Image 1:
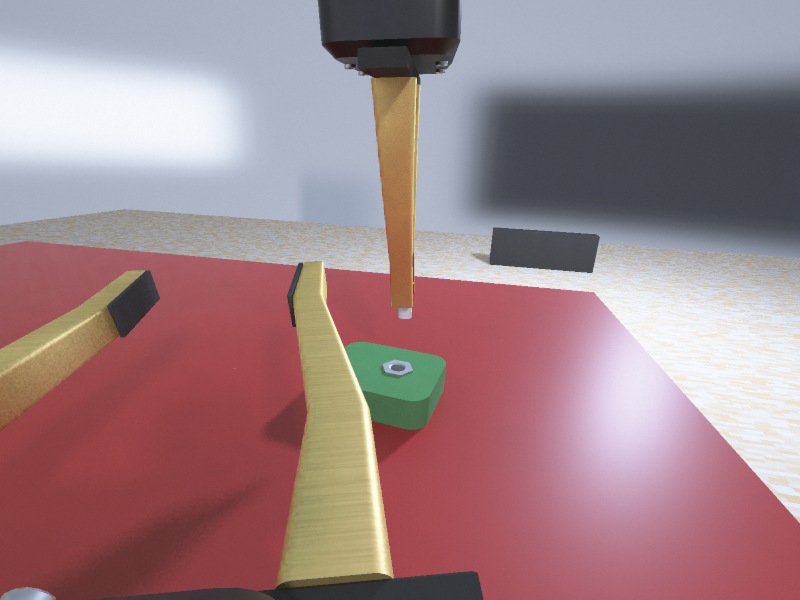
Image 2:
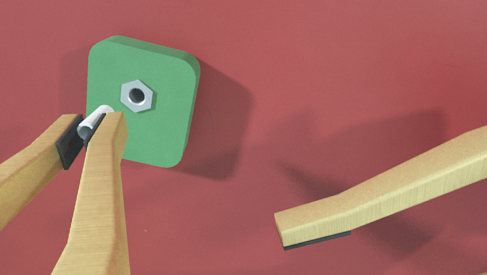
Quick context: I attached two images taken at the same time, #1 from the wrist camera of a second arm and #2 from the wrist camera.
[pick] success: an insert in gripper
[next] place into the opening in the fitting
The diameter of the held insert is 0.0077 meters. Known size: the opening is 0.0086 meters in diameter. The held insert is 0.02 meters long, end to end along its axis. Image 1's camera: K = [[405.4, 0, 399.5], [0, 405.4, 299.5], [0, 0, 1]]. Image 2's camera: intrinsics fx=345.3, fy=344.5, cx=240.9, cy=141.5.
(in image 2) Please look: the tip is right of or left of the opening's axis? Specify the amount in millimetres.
Left, 3.9 mm
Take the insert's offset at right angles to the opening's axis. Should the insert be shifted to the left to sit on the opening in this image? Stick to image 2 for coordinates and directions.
No
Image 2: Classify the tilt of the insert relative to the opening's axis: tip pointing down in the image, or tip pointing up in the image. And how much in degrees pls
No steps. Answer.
0 deg
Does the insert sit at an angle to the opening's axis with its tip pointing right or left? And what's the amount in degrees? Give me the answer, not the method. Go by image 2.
0 deg
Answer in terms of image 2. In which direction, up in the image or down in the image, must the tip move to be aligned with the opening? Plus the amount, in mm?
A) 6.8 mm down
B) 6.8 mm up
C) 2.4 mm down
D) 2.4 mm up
C
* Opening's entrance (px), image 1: (397, 367)
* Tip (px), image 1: (404, 316)
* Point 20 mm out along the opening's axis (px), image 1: (399, 335)
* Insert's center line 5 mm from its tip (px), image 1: (405, 308)
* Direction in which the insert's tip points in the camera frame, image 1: [-0.04, 0.94, 0.33]
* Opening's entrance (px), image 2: (136, 96)
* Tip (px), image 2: (106, 113)
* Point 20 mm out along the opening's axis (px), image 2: (123, 109)
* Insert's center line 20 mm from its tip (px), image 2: (86, 131)
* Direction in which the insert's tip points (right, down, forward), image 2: [0.04, -0.44, 0.90]
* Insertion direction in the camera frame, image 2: [0.04, -0.44, 0.90]
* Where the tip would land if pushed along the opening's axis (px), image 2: (128, 92)
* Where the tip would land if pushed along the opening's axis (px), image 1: (402, 364)
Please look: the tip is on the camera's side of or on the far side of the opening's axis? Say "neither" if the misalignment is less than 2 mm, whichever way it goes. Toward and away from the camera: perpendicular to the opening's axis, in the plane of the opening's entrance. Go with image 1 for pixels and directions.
Far side
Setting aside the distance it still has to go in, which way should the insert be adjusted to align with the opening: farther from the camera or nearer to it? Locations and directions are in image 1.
Nearer
